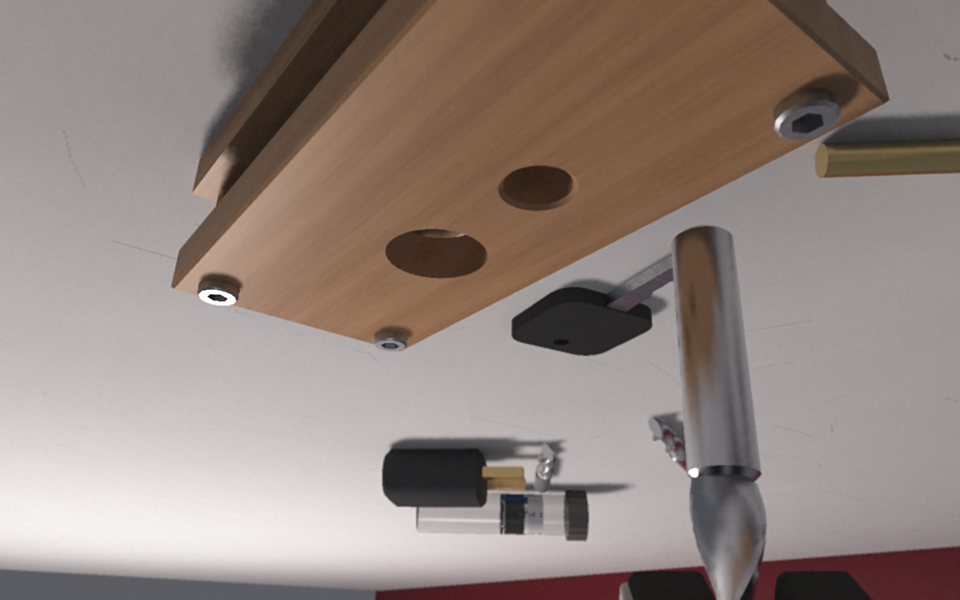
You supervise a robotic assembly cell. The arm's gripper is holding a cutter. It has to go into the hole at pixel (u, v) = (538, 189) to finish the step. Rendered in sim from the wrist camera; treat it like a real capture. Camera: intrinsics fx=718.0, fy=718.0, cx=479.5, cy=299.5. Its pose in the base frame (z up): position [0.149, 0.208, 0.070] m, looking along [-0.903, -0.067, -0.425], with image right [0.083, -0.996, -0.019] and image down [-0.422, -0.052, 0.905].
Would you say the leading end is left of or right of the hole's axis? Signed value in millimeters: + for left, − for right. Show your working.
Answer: Leading end at (701, 237), hole at (538, 189)
Gap along the axis ≈ 0.4 mm
Pushed straight in, it lands at (701, 235)
Its miss has a component of 158.7 px right
Scale that way ≈ 8.52 px/mm
Offset = 158.7 / 8.52 = 18.6 mm
Answer: -18.6

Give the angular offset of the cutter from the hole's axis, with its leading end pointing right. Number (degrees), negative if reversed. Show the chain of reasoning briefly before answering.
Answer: Leading end at (701, 237)
30 mm back along its center line: (723, 475)
If it were straight, that would be at (732, 479)
The difference has a component of 10.2 px left
At about 9.78 px/mm, that's 10.2 / 9.78 = 1.0 mm
Its back end leans asin(1.0 / 30) = 2° that way, so its leading end points right
Answer: 2

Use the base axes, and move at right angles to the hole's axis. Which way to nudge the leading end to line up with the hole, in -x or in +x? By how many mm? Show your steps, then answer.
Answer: Move right ≈ -18.6 mm, along [0.30, -0.95, 0.00]
Move away from the camera ≈ -14.1 mm, along [-0.95, -0.30, 0.00]
x: -18.6 × 0.3 + -14.1 × -0.95 = 7.8 mm
Answer: +x, 7.8 mm

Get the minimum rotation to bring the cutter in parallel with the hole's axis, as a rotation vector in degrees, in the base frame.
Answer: [3, -3, 0]

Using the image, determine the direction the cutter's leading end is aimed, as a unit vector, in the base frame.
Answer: [-0.05, -0.05, -1.00]

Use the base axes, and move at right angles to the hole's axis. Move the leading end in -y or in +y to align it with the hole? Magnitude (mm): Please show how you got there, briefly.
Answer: Move right ≈ -18.6 mm, along [0.30, -0.95, 0.00]
Move away from the camera ≈ -14.1 mm, along [-0.95, -0.30, 0.00]
y: -18.6 × -0.95 + -14.1 × -0.3 = 21.9 mm
Answer: +y, 21.9 mm

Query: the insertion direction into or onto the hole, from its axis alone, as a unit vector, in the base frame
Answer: [0.00, 0.00, -1.00]

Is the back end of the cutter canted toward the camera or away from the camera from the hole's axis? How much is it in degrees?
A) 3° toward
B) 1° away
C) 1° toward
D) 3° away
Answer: A

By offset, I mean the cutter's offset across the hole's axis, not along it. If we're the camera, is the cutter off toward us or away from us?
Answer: away from us

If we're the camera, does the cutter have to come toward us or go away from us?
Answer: toward us
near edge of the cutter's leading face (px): (702, 224)
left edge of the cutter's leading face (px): (677, 239)
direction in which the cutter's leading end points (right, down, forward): [0.07, -0.88, 0.47]
